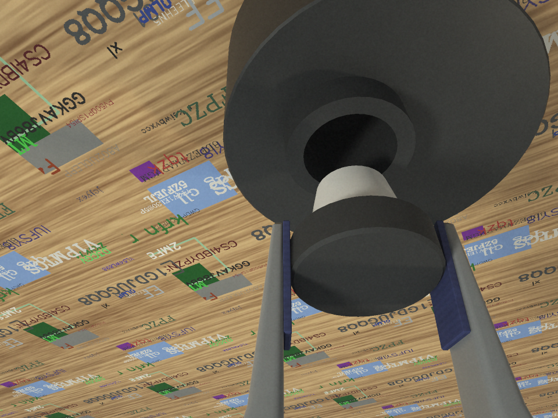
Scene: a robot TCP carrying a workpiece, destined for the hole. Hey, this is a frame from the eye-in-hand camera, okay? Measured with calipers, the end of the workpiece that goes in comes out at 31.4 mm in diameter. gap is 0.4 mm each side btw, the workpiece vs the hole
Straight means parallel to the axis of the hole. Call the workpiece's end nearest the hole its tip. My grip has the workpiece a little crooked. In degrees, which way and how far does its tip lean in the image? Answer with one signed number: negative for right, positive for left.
-2.8°

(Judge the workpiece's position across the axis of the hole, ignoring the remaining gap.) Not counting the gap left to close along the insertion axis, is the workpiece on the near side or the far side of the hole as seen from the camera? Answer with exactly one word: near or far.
far

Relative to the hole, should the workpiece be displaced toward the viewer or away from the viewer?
Toward the viewer

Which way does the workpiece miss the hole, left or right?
left

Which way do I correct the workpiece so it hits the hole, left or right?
right
